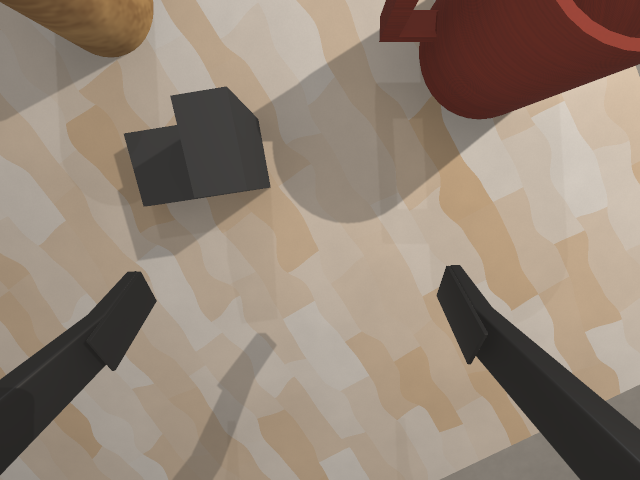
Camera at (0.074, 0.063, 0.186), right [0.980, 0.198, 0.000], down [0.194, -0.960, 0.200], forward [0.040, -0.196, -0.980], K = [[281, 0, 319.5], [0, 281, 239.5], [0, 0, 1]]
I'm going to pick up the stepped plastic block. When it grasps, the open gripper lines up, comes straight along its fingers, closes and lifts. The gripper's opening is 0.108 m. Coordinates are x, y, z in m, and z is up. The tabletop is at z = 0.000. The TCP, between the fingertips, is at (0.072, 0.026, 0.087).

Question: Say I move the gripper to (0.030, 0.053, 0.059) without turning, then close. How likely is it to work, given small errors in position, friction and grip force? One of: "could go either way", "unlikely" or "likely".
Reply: could go either way
